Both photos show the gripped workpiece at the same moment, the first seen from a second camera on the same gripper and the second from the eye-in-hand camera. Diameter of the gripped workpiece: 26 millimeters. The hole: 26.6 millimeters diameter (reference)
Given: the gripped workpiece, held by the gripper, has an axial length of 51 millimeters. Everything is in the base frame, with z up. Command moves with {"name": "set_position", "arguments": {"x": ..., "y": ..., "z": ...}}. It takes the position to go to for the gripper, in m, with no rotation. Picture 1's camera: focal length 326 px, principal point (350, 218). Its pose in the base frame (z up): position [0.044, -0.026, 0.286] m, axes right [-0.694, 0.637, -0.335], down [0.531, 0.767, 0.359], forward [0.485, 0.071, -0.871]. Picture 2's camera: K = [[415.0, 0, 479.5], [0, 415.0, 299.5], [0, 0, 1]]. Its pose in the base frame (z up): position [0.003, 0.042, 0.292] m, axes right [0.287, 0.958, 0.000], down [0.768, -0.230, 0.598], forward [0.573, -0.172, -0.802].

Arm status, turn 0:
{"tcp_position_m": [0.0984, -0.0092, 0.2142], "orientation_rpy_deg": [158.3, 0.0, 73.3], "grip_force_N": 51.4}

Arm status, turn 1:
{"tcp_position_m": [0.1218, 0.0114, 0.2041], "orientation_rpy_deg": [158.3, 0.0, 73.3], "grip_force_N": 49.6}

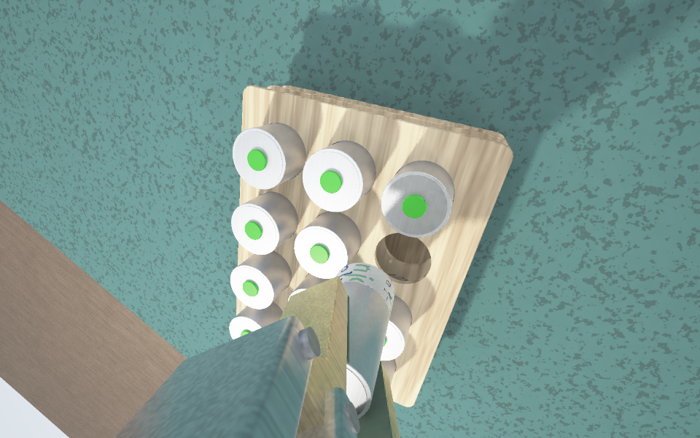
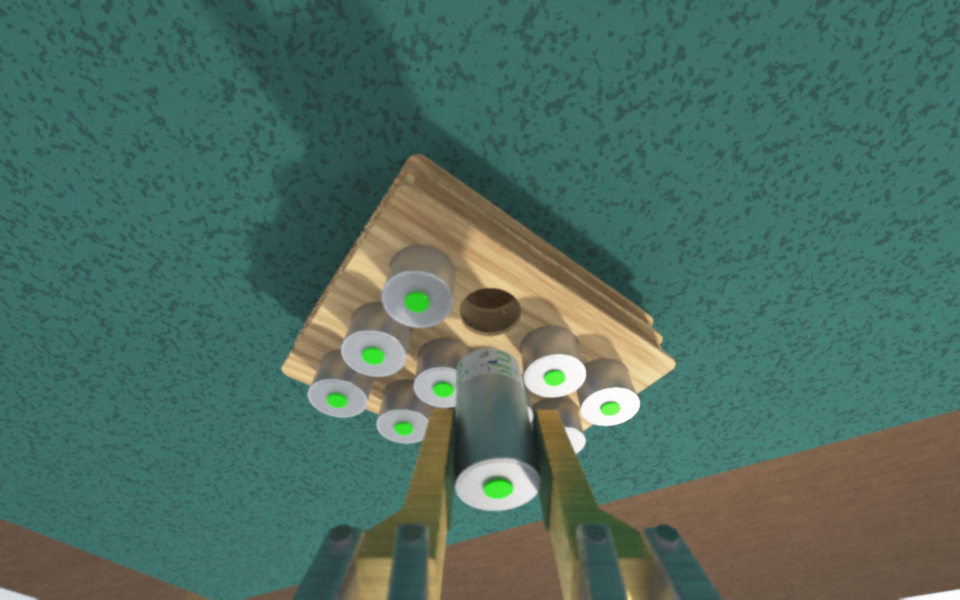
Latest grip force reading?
49.6 N
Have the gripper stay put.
{"name": "set_position", "arguments": {"x": 0.1218, "y": 0.0114, "z": 0.2041}}
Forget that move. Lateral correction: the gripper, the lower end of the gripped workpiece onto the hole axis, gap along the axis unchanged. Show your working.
Now at [0.1218, 0.0114, 0.2041]
Move by [-0.0114, 0.0045, 0.0000]
x: 0.1218 - 0.0114 = 0.1104
y: 0.0114 + 0.0045 = 0.0159
z: 0.2041 + 0.0000 = 0.2041
=> {"name": "set_position", "arguments": {"x": 0.1104, "y": 0.0159, "z": 0.2041}}
